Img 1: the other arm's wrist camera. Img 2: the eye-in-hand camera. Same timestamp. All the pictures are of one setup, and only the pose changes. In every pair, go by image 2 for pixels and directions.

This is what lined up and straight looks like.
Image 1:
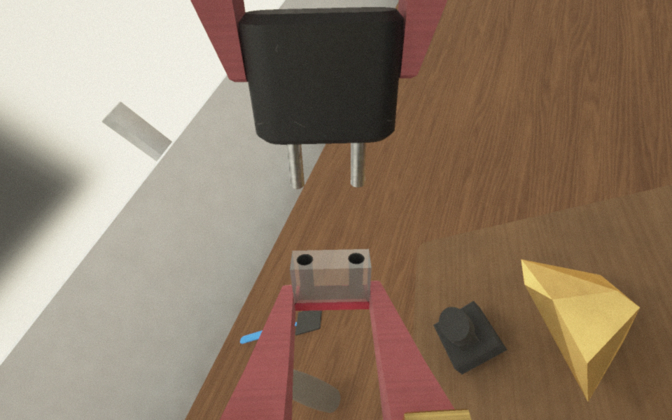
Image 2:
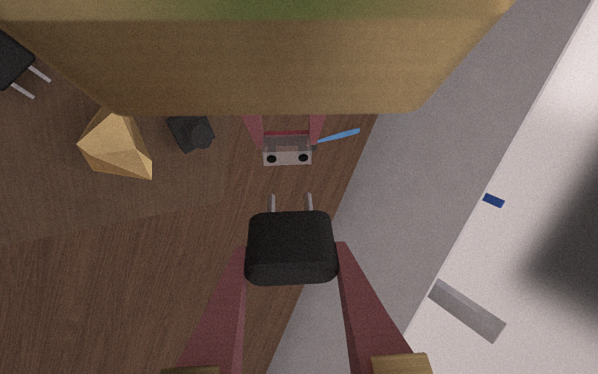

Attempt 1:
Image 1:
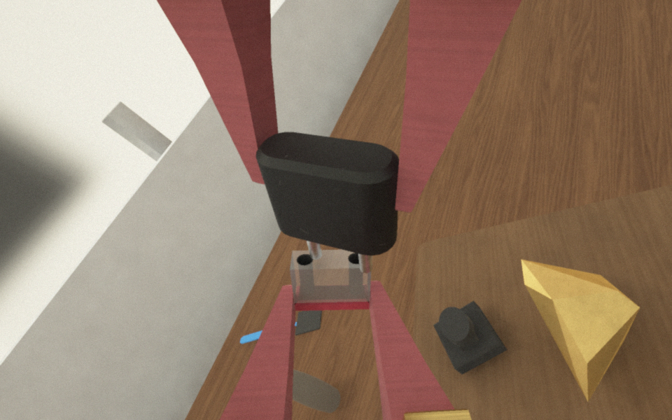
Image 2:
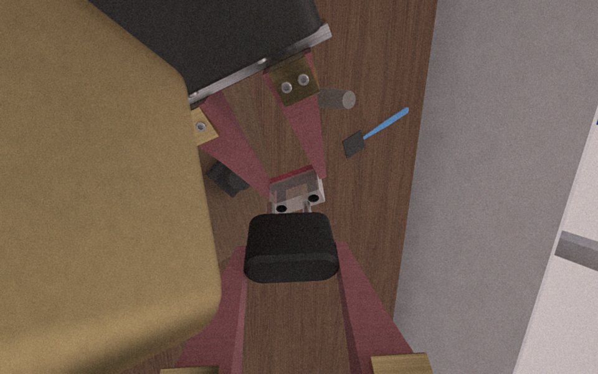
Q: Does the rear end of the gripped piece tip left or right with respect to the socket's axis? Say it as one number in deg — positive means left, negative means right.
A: -1
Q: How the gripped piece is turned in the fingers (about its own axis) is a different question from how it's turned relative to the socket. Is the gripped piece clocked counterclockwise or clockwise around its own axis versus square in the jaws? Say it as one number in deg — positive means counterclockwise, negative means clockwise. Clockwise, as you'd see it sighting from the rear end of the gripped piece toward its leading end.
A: -1
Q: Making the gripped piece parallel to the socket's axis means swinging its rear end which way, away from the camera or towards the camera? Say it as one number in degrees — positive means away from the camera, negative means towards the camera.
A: 11
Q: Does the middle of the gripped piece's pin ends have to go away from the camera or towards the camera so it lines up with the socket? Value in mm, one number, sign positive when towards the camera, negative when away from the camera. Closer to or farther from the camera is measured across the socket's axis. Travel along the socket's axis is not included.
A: -3

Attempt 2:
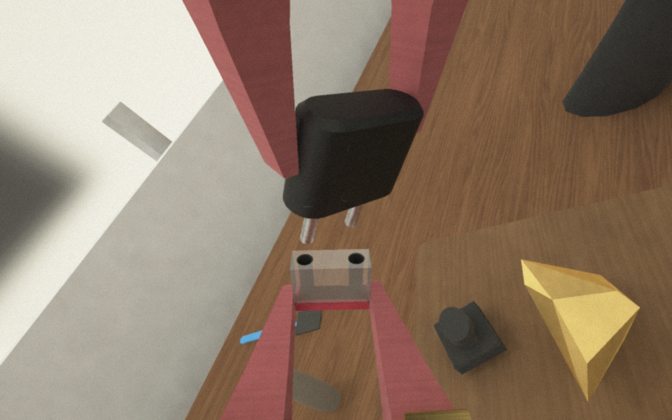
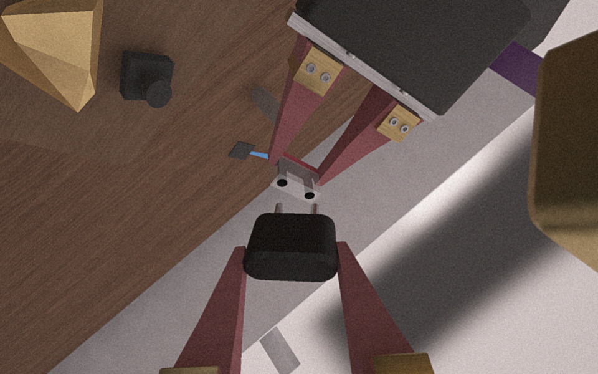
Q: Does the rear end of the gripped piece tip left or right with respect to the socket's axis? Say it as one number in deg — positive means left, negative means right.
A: 6
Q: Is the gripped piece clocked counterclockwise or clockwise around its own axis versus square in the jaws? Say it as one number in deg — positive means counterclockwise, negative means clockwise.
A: 0
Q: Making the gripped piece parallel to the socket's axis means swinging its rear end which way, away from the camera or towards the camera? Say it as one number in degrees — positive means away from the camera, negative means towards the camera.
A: 14
